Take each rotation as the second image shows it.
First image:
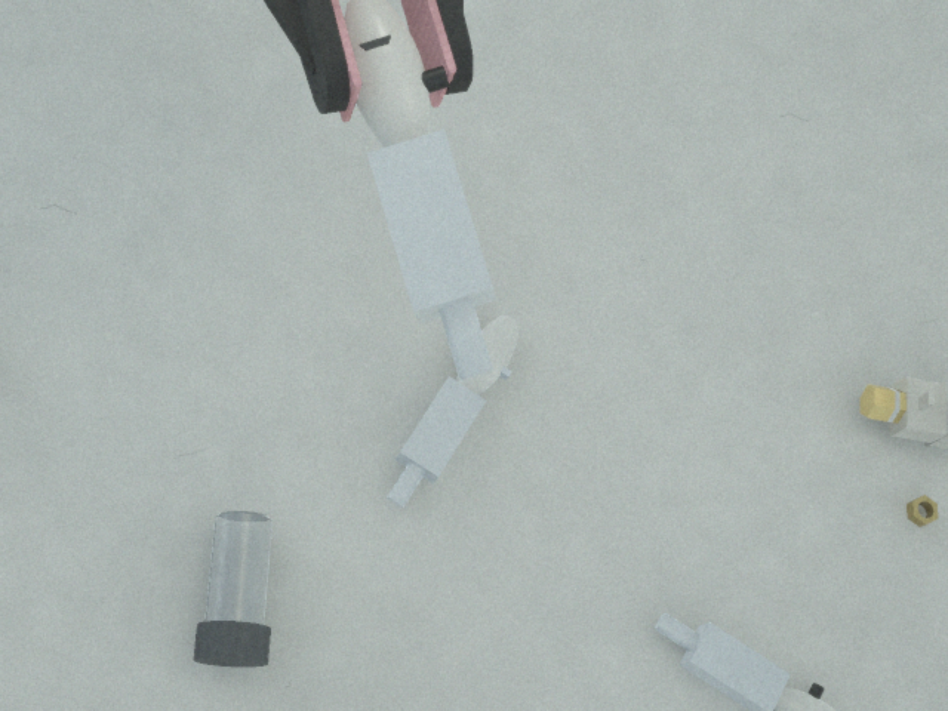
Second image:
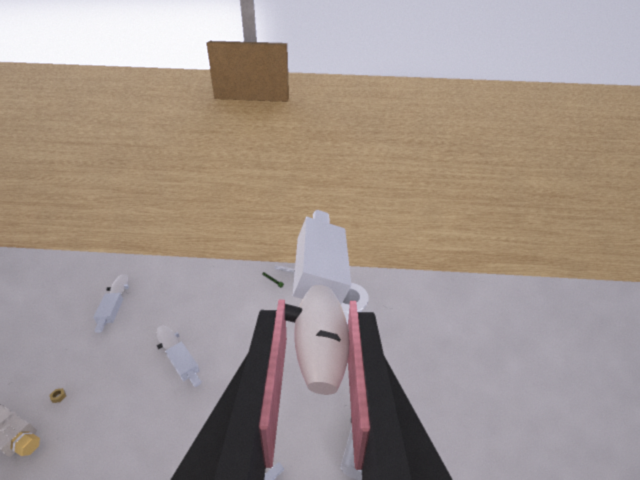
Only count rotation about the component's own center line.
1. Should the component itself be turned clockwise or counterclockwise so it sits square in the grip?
counterclockwise

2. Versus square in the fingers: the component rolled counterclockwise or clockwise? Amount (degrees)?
18.8 deg clockwise
